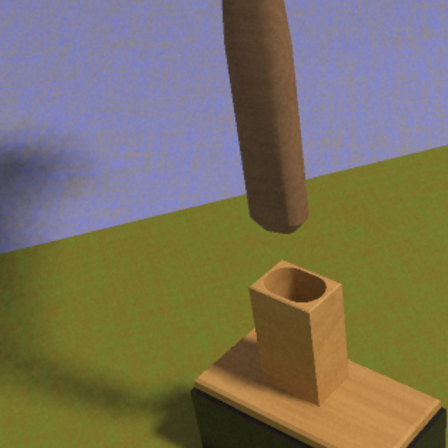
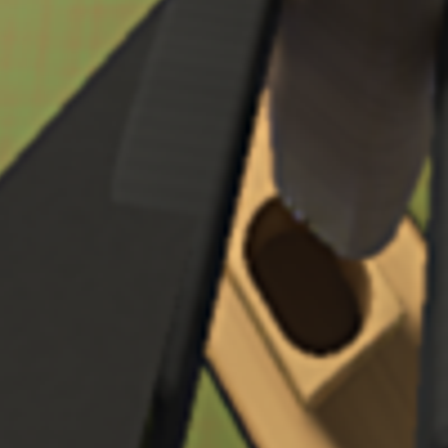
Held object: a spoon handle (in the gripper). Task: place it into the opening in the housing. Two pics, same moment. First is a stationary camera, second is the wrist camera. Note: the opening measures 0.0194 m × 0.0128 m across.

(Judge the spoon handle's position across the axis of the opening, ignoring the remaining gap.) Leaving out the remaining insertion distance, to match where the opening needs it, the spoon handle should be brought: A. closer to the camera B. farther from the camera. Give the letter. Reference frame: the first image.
B

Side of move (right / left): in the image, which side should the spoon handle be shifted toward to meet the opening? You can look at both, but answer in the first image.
Right

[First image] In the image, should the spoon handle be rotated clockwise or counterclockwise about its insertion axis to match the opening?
clockwise
